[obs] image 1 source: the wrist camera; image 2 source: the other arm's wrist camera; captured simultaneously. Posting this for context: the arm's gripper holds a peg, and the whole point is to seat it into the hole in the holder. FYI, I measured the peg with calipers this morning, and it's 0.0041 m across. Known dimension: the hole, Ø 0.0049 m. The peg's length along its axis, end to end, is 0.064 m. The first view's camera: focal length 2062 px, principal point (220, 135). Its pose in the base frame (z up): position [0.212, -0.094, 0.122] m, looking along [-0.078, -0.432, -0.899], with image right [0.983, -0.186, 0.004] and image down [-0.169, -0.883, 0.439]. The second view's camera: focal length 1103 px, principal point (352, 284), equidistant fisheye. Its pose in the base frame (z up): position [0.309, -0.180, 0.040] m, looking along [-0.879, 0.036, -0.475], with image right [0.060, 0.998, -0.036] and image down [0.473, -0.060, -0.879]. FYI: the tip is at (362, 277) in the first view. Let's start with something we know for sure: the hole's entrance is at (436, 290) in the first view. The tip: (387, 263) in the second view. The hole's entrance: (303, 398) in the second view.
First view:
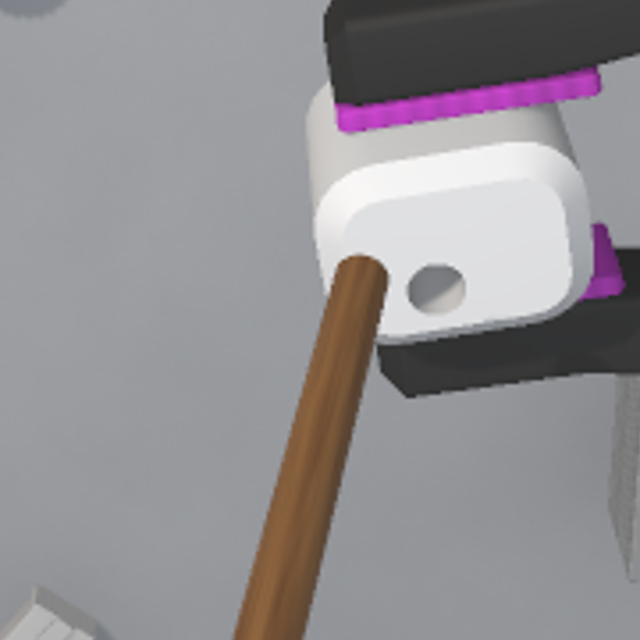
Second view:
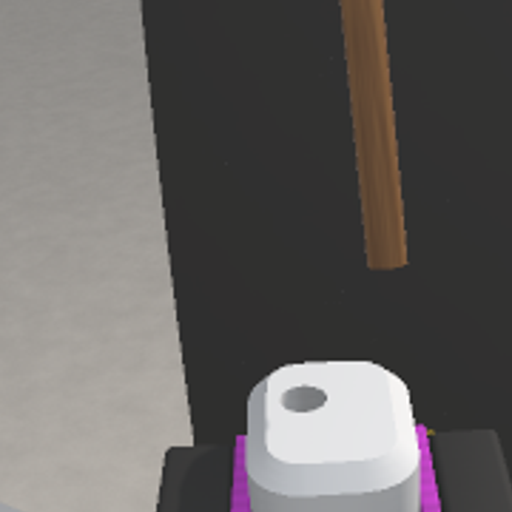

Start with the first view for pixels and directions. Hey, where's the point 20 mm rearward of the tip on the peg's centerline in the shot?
(317, 448)
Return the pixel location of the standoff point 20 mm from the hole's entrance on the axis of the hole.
(462, 428)
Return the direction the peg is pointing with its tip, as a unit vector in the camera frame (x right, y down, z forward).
[0.21, -0.51, 0.83]
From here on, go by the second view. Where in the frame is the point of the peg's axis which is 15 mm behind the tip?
(373, 118)
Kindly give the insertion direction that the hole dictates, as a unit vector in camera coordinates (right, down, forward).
[0.03, 0.88, 0.47]
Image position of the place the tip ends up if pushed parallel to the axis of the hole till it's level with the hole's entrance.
(389, 365)
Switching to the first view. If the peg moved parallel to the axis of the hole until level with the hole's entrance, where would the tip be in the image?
(352, 200)
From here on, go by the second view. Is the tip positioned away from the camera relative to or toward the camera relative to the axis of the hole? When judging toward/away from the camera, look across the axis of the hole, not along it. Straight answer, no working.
Away
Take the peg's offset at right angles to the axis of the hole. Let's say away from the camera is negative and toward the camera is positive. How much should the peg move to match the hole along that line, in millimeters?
+6 mm
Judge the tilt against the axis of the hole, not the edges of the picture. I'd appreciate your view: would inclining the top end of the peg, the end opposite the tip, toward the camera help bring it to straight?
Yes
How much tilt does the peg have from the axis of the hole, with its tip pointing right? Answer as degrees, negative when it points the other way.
+4
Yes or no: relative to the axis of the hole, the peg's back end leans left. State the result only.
Yes
